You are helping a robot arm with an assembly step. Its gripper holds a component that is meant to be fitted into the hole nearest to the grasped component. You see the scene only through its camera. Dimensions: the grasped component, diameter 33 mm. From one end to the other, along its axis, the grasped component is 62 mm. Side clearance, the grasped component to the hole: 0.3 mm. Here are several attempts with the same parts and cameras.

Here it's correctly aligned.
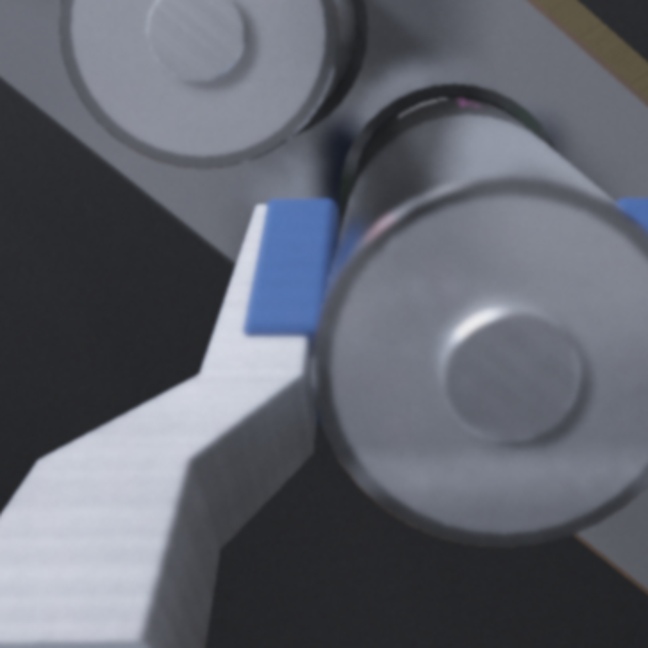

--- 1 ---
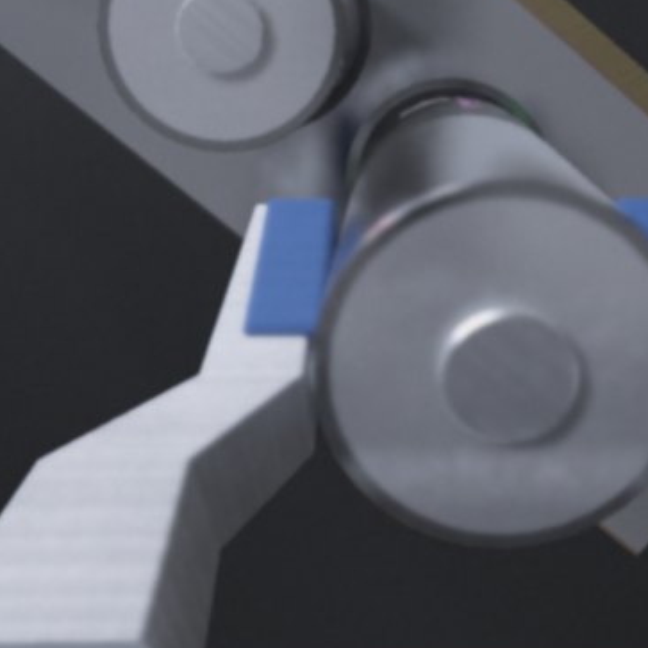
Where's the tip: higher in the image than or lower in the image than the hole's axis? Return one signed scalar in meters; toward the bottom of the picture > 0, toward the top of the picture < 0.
0.0000

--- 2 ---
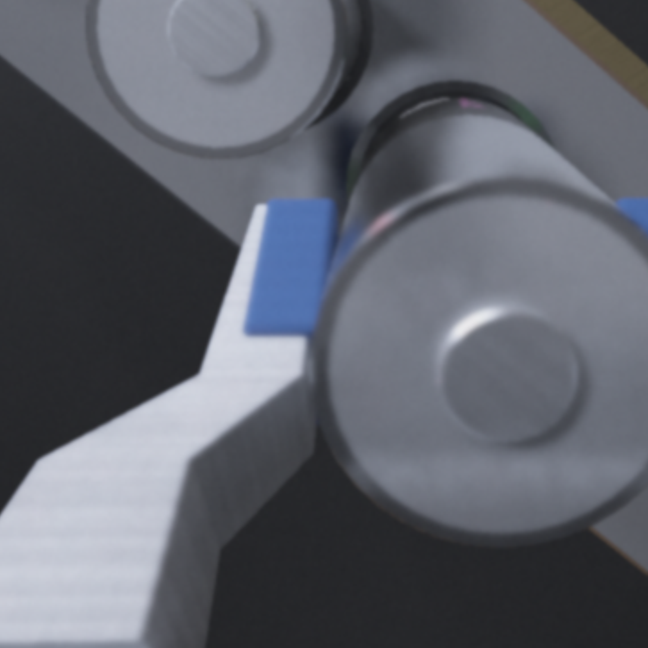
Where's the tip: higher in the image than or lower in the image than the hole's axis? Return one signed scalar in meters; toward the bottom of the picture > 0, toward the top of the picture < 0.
0.0000

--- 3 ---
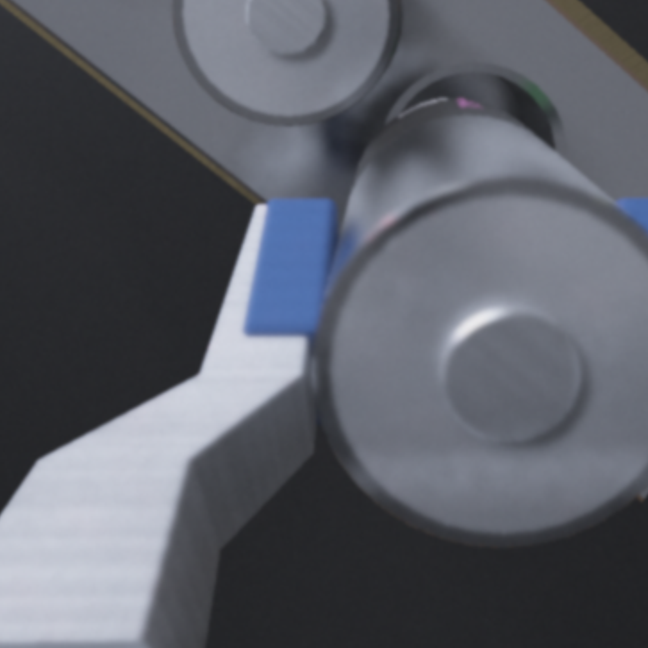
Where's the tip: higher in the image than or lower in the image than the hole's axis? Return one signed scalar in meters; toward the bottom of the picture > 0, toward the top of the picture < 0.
0.0021

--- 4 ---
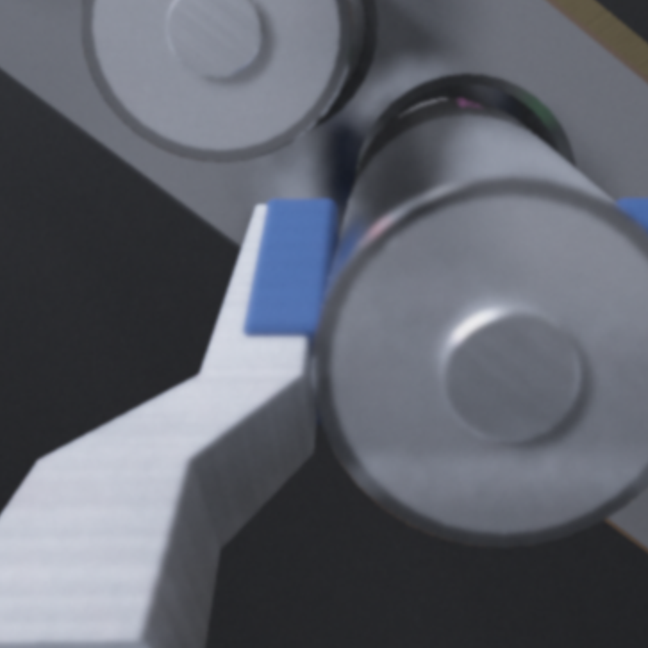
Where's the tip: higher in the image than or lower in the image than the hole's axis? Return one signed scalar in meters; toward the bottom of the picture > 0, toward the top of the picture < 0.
0.0015

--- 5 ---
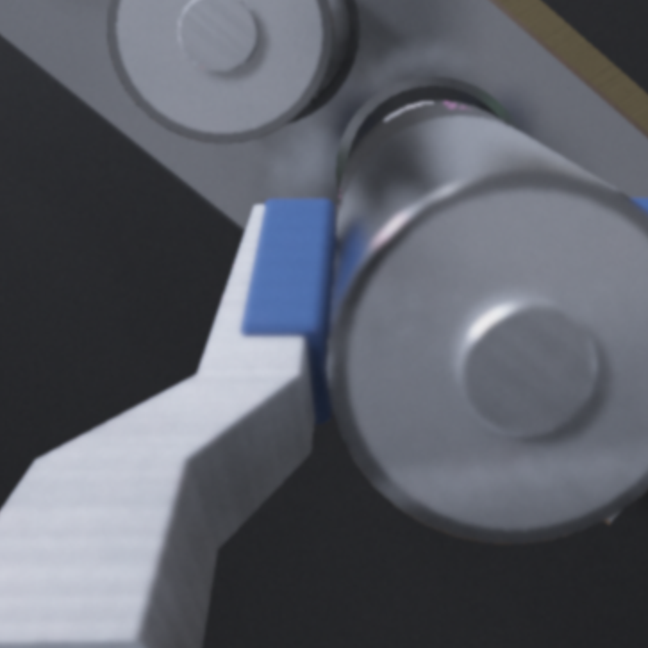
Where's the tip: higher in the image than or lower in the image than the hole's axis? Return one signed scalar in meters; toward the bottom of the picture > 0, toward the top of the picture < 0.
0.0000

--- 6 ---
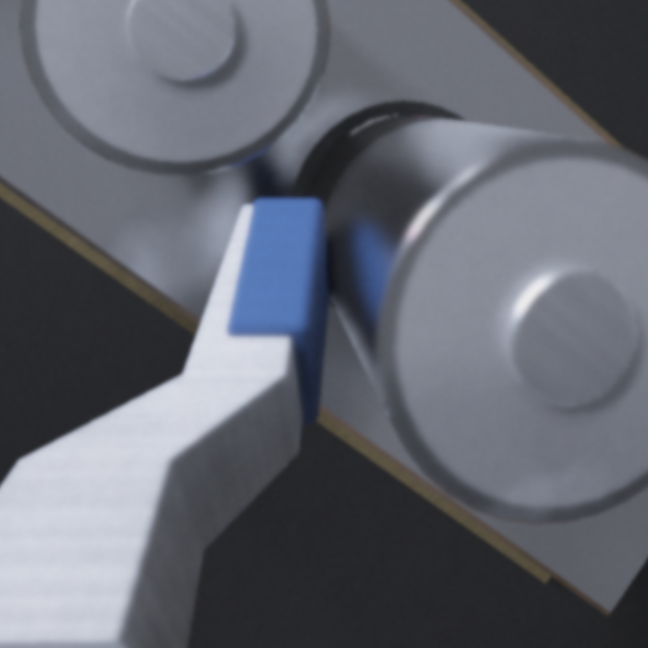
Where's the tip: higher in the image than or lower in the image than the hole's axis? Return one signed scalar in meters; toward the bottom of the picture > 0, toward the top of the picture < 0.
0.0000

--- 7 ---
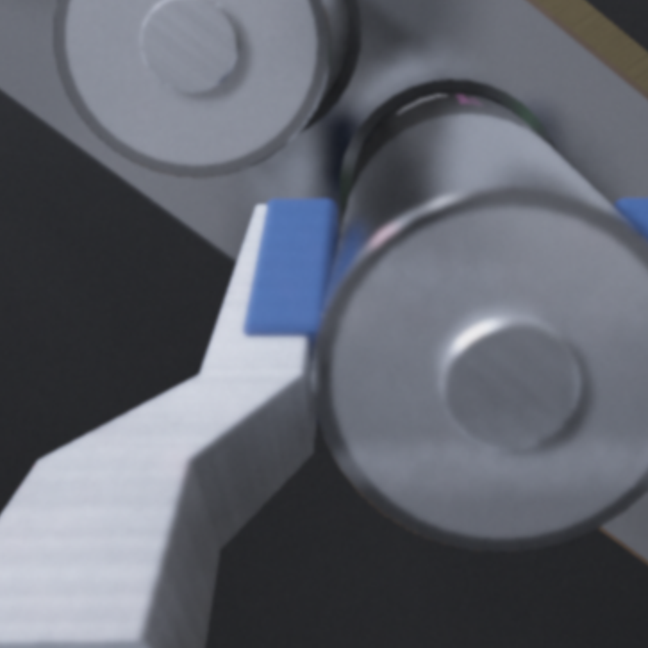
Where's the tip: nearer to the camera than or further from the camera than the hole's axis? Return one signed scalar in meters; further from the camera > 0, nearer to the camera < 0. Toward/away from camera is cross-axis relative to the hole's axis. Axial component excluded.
-0.0001
